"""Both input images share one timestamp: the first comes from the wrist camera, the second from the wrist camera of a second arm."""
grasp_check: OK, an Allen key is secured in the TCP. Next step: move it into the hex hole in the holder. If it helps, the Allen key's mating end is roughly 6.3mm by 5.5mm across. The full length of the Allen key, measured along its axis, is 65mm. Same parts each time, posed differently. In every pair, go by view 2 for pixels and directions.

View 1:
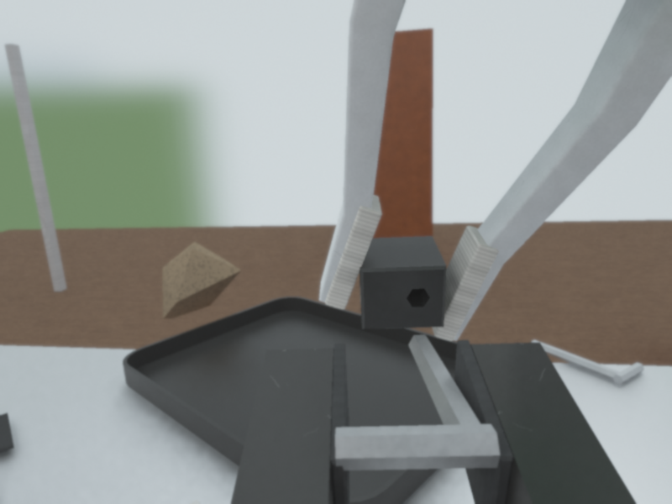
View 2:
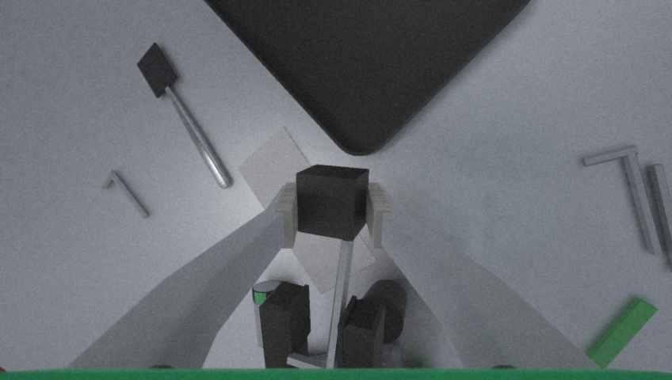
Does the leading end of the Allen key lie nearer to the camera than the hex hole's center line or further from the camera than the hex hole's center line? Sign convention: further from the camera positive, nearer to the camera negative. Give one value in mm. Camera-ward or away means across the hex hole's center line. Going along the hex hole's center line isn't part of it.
+9.8
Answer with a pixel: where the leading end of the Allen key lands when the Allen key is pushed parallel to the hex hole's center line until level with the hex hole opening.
x=348, y=221
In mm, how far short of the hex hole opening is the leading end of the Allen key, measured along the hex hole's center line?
8.8 mm

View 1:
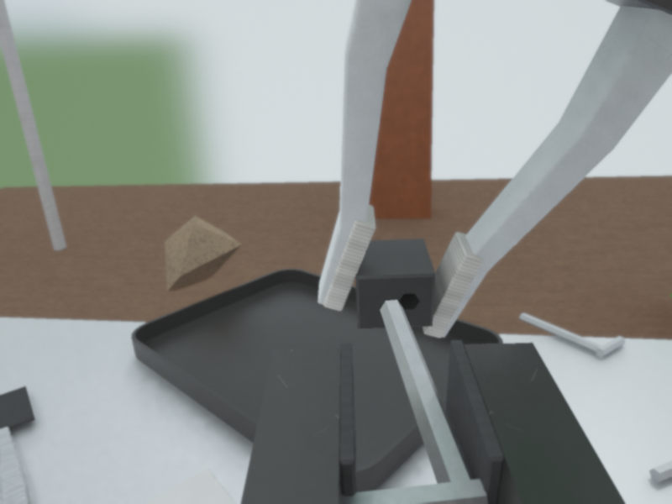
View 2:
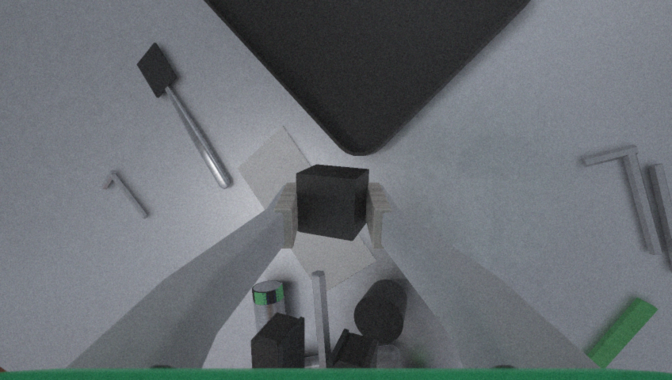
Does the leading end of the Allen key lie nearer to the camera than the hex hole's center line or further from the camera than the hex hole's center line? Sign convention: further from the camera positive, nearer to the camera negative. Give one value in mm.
-6.1
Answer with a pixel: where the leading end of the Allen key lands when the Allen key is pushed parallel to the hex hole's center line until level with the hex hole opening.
x=318, y=235
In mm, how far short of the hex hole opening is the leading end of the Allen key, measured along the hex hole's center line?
17.2 mm

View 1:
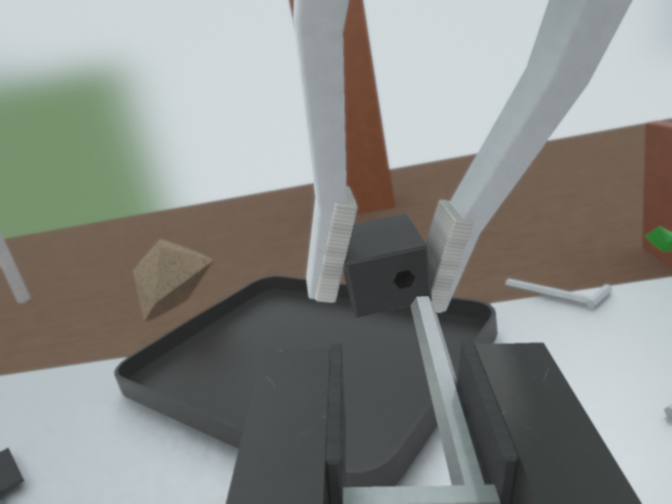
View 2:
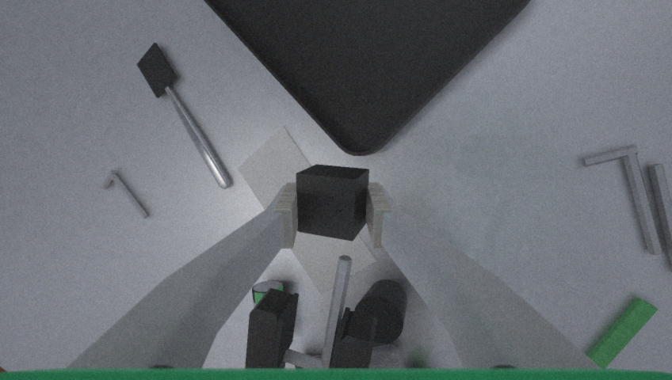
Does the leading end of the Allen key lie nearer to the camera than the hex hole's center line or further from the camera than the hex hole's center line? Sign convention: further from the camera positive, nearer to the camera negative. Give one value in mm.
+0.2
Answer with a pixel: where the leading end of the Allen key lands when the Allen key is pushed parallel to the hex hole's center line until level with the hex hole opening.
x=346, y=230
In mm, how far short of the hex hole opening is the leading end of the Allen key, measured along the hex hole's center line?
13.2 mm
